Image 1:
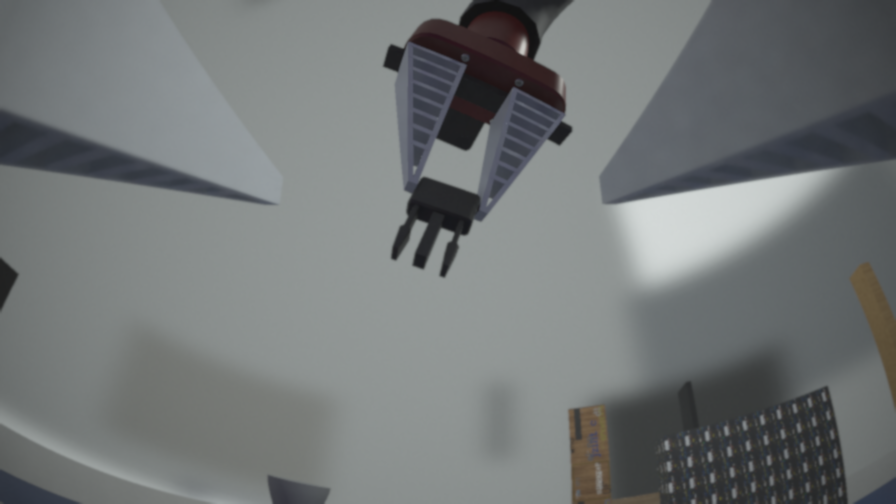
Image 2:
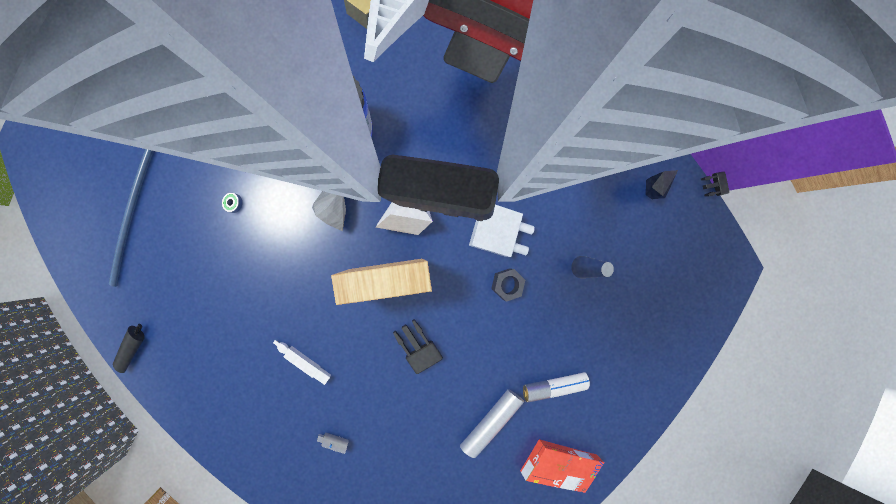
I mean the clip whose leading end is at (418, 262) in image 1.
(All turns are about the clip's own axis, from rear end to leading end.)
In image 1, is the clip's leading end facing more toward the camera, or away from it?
Toward
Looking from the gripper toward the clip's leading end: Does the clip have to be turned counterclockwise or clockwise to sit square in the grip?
Counterclockwise
